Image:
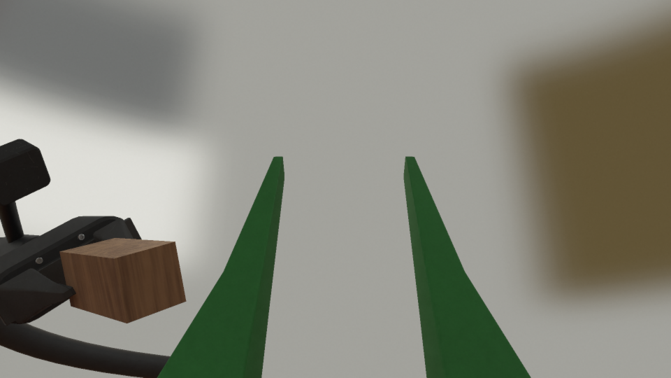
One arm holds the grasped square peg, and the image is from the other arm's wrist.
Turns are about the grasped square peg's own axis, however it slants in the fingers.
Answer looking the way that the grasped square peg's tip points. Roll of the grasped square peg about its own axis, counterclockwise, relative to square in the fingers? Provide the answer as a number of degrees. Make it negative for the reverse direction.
17.0
